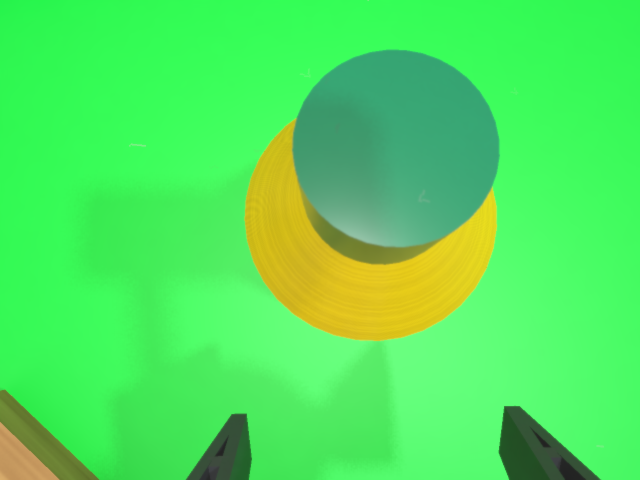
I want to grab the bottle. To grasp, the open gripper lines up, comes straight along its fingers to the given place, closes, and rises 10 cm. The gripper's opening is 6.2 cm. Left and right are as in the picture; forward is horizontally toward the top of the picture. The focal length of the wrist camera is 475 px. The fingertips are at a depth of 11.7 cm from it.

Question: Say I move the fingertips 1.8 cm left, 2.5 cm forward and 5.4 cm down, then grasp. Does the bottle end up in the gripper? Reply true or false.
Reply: false

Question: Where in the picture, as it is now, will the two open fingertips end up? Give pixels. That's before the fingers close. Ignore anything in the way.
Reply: [227, 328] and [395, 322]

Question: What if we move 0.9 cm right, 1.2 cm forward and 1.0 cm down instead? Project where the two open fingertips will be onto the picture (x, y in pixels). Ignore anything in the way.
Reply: [288, 381] and [518, 375]

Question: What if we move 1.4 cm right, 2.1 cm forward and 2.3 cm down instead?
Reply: [310, 345] and [517, 339]

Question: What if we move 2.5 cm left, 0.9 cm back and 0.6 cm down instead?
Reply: [154, 468] and [394, 461]

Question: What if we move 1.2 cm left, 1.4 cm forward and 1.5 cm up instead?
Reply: [187, 387] and [467, 379]

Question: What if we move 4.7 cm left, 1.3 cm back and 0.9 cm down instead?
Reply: [78, 478] and [312, 472]

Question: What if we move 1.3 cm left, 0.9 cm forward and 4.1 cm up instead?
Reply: [130, 440] and [505, 429]

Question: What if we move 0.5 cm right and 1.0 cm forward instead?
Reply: [270, 394] and [518, 386]

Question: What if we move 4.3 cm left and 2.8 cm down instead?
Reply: [125, 413] and [327, 408]
